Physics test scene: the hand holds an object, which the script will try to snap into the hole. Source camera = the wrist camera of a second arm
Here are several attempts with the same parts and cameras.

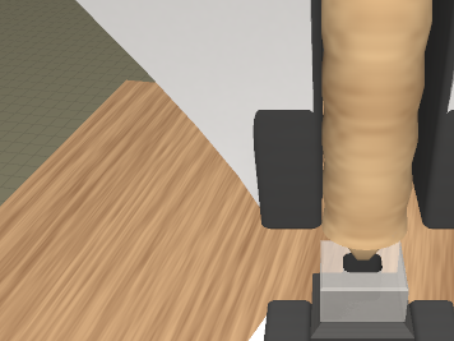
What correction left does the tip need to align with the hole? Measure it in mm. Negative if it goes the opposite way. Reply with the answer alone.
0.0
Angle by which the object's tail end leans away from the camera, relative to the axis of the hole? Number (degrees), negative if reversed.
0
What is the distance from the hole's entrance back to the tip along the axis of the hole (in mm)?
1.2

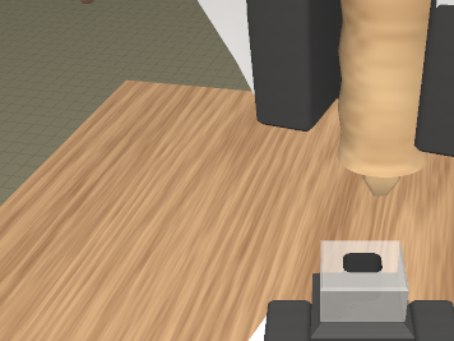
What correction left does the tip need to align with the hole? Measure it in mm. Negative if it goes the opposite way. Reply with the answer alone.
1.9
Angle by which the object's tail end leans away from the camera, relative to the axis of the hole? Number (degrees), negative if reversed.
1
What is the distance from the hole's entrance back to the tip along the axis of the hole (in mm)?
10.8

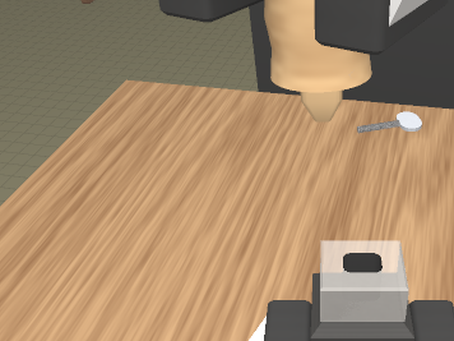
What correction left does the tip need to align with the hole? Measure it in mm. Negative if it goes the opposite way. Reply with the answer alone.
-6.0
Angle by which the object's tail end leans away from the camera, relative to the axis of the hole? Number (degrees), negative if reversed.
0
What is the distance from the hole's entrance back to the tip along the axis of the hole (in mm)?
22.4

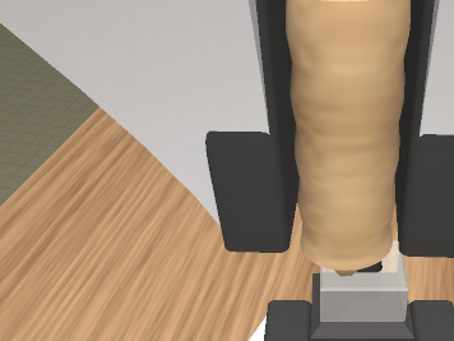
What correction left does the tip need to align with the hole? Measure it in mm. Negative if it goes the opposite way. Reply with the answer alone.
-2.3
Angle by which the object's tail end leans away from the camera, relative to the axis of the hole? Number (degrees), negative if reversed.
-3
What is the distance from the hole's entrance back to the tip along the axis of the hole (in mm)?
2.6

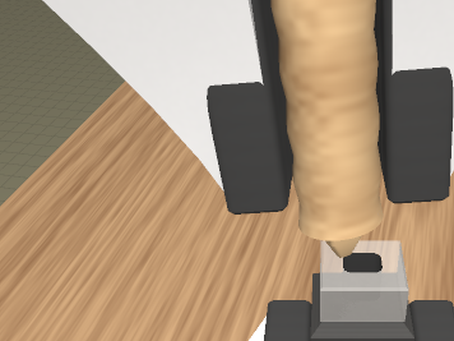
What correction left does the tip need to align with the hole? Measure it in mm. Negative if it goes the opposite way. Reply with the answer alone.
-2.9
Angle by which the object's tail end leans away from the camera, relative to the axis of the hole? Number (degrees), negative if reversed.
7
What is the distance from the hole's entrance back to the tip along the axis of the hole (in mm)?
2.4

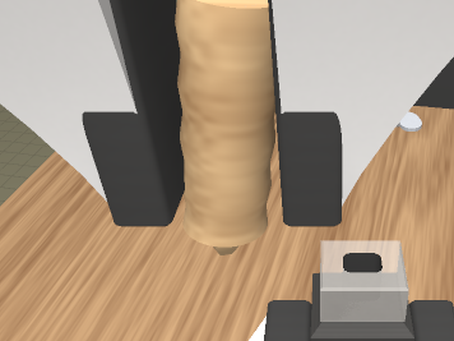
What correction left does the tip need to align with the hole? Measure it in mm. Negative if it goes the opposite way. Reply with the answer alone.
-20.8
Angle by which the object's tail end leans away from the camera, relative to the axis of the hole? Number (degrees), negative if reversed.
-2
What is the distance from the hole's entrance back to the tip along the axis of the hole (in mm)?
0.3

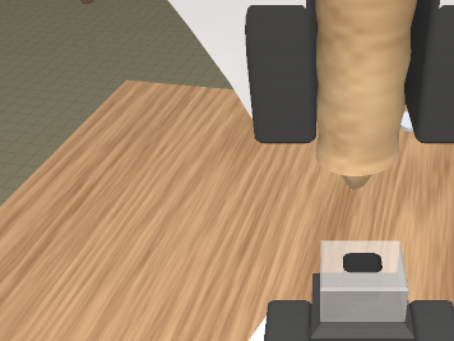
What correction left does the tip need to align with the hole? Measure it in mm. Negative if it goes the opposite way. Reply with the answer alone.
-1.5
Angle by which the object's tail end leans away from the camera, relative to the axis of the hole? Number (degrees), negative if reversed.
-4
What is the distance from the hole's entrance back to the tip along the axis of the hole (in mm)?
9.7

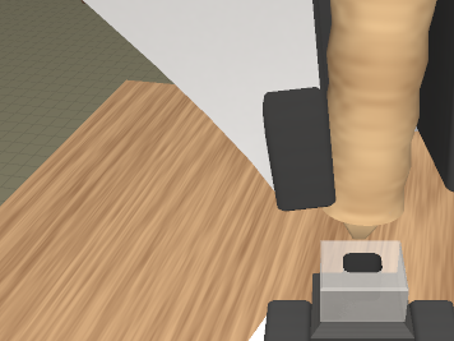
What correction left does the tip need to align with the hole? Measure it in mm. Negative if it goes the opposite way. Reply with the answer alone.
-0.7
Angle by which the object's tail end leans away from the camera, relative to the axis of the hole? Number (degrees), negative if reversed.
2
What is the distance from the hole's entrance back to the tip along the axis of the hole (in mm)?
2.9
